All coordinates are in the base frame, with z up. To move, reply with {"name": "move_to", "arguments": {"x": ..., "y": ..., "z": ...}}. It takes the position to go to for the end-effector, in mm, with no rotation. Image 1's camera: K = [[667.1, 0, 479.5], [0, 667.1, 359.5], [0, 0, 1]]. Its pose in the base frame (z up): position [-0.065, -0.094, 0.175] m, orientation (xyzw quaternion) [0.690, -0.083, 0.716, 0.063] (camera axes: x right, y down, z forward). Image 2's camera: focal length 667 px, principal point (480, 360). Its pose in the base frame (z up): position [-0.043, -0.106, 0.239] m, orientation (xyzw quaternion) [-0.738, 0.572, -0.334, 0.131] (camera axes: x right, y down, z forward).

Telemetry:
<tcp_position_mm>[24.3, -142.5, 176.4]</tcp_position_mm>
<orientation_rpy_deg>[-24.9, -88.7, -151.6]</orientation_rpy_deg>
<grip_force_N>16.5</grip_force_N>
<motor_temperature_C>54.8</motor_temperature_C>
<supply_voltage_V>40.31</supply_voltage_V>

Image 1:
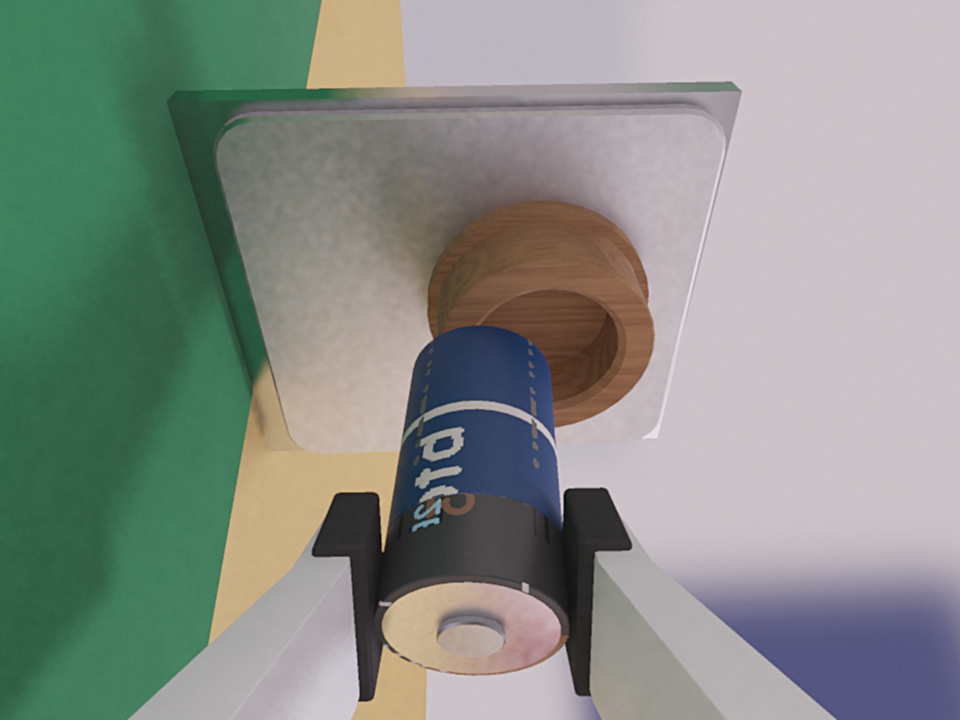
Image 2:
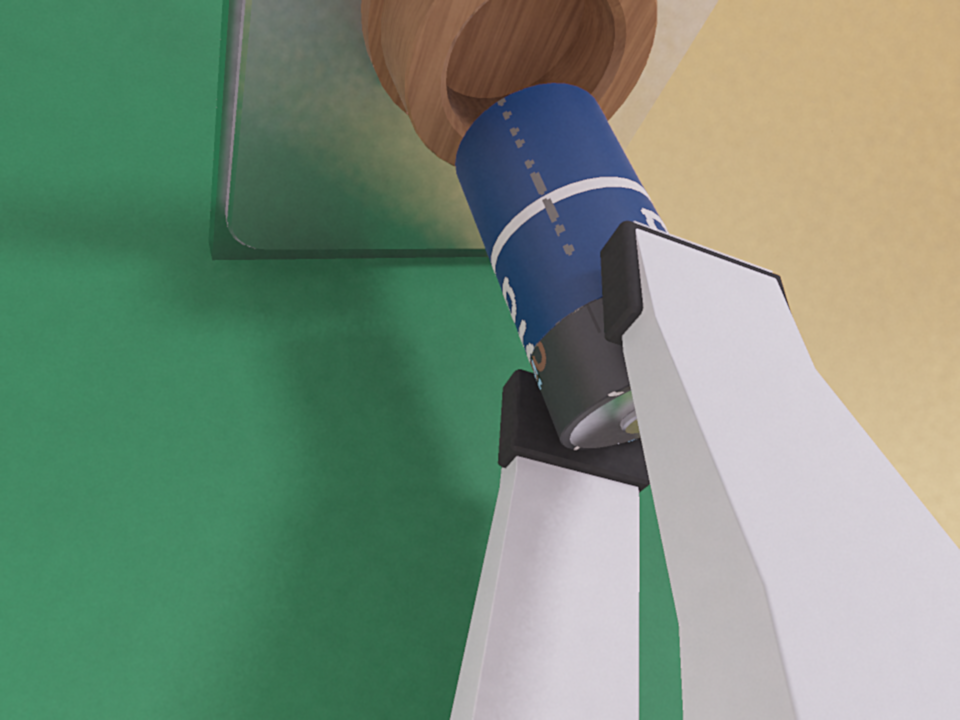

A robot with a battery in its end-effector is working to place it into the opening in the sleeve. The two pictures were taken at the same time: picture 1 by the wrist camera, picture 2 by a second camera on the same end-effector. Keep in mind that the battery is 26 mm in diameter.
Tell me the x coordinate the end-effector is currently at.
24.3 mm
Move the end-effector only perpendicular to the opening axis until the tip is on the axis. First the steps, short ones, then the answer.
Now at [24.3, -142.5, 176.4]
Move by [-1.8, 3.3, 12.3]
x: 24.3 - 1.8 = 22.5
y: -142.5 + 3.3 = -139.2
z: 176.4 + 12.3 = 188.7
Final answer: {"name": "move_to", "arguments": {"x": 22.5, "y": -139.2, "z": 188.7}}
